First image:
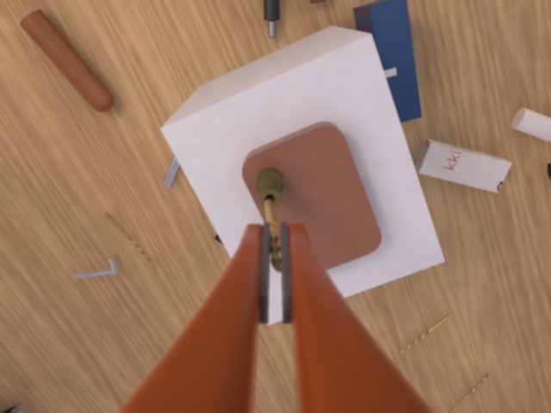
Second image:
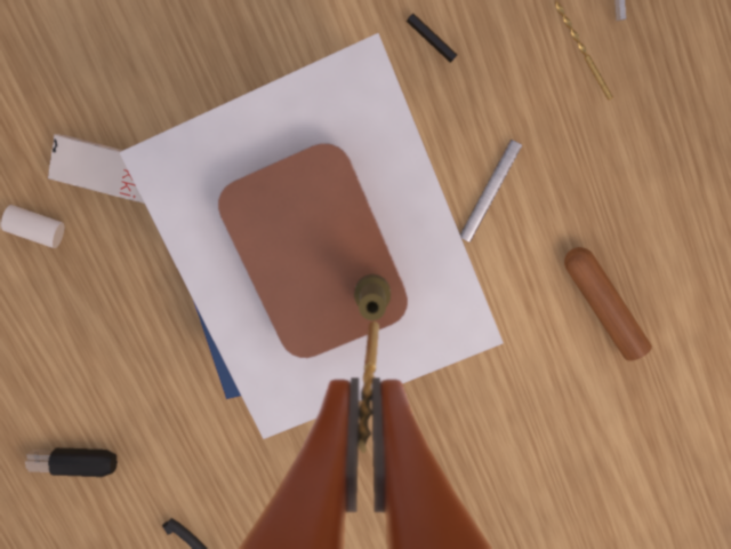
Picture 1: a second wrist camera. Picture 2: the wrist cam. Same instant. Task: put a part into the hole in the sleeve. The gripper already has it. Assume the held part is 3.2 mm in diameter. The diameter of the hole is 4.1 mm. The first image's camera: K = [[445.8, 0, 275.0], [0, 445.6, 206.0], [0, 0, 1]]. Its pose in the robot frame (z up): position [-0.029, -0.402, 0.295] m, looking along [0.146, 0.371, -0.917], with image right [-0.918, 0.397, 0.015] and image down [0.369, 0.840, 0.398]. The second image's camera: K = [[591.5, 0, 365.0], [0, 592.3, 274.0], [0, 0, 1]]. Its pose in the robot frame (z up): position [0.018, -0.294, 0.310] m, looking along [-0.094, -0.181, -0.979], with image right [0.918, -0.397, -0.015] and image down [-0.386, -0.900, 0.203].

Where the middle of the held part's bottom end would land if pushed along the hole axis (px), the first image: (268,192)
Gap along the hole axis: 0.011 m
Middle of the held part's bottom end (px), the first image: (268,203)
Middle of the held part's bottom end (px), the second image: (373,326)
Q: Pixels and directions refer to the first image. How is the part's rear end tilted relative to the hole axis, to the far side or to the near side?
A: Near side
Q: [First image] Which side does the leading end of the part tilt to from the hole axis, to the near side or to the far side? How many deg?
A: Far side, 8°
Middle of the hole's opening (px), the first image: (270,199)
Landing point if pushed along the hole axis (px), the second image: (373,316)
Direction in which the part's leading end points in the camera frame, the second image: [0.05, -0.33, 0.94]
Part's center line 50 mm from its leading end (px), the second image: (365,418)
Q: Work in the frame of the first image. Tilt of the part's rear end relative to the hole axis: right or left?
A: Right
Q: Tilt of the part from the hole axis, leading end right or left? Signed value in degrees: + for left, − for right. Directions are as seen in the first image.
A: 2
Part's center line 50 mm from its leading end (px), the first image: (275,251)
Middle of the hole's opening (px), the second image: (372,307)
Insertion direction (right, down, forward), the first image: [-0.01, -0.40, 0.92]
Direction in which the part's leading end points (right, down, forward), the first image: [-0.05, -0.27, 0.96]
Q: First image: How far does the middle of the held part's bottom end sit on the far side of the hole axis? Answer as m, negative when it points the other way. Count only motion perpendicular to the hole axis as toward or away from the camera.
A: -0.003
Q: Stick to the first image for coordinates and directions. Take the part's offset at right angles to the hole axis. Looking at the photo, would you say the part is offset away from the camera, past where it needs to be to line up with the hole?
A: No
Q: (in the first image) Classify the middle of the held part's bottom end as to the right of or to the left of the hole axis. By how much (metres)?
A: Left, 0.001 m
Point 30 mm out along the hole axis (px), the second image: (372,336)
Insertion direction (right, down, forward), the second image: [0.01, -0.20, 0.98]
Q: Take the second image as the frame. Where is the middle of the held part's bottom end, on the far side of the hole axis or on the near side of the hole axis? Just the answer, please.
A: Far side
